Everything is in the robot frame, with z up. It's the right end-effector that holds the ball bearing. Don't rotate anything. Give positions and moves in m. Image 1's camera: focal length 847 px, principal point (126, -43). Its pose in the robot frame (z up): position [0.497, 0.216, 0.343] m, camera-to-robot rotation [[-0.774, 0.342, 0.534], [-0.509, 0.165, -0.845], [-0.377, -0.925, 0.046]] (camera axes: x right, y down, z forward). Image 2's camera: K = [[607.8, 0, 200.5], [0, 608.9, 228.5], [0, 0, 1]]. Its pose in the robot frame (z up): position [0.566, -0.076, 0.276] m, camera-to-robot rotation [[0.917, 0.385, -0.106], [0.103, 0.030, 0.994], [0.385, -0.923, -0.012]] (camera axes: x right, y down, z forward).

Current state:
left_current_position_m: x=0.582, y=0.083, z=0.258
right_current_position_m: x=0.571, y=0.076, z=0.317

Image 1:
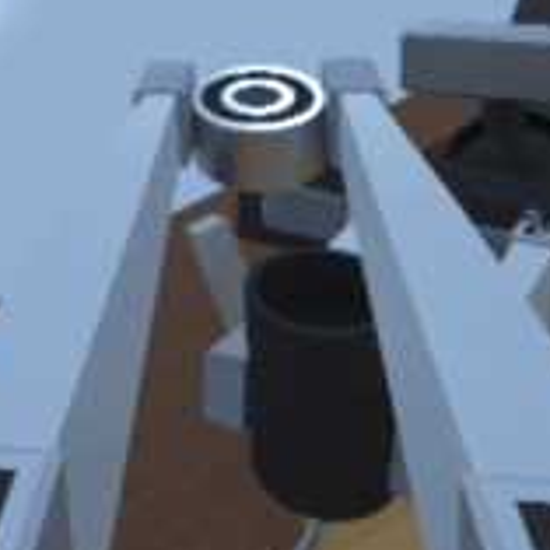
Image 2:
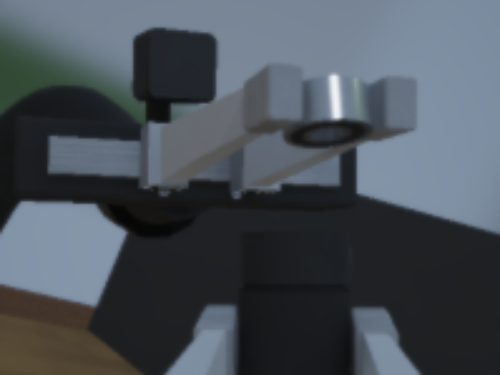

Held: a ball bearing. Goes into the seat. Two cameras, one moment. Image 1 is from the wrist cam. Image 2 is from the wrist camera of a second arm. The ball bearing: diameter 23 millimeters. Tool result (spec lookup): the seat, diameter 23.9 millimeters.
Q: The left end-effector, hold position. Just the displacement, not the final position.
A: x=0.000, y=0.000, z=0.000
